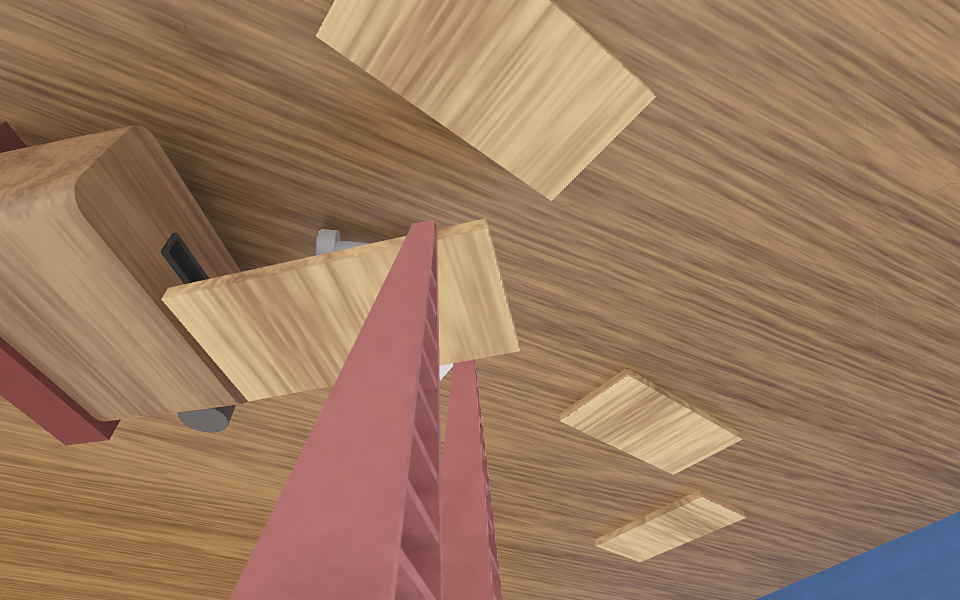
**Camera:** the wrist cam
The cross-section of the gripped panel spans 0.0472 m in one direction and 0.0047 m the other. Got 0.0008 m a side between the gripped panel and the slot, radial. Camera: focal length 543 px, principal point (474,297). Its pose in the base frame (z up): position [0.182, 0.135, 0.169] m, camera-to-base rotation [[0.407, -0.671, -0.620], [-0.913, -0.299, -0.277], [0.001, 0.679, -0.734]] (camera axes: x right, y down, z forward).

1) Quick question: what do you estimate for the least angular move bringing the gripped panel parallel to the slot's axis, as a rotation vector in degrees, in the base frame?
[-2, -1, -2]

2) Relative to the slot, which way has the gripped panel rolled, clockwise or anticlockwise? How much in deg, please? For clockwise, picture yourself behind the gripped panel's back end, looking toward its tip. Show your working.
Across its tip, its midline runs from (164,293) to (249,395)
Matched to the slot, that would run from (163,293) to (249,395)
So it's rolled about 0°
Final answer: 0 deg

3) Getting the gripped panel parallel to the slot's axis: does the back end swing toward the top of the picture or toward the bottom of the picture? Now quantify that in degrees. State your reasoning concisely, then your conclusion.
Tip at (210,349)
50 mm back along its center line: (366,318)
If it were straight, that would be at (367,327)
The difference has a component of 8.8 px toward the top of the picture
At about 3.41 px/mm, that's 8.8 / 3.41 = 2.6 mm
Its back end leans asin(2.6 / 50) = 3° that way, so its tip points toward the bottom of the picture
Final answer: 3 deg down

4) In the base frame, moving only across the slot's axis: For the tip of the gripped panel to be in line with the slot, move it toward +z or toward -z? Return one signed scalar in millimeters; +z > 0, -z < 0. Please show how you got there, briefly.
Move toward the bottom of the picture ≈ -14.6 mm, along [-0.62, -0.44, 0.66]
Move further from the camera ≈ 16.2 mm, along [-0.54, -0.38, -0.75]
z: -14.6 × 0.66 + 16.2 × -0.75 = -21.8 mm
Final answer: -21.8

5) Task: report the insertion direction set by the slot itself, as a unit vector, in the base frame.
[-0.58, 0.82, 0.00]

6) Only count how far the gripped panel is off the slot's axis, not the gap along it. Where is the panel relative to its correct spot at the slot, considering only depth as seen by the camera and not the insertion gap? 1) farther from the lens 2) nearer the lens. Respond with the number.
2

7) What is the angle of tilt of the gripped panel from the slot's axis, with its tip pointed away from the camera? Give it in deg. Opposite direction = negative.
0

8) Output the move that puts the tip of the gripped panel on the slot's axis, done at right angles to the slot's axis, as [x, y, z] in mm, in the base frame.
[0.3, 0.2, -21.8]

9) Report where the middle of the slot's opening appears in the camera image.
(215,302)

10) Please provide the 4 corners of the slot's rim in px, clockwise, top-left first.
(178,239), (252,344), (246,357), (169,252)

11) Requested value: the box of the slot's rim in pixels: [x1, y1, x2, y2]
[169, 239, 252, 357]

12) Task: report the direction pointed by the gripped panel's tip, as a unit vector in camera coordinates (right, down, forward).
[-0.97, 0.20, 0.13]

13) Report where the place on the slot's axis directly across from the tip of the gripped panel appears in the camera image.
(233,299)
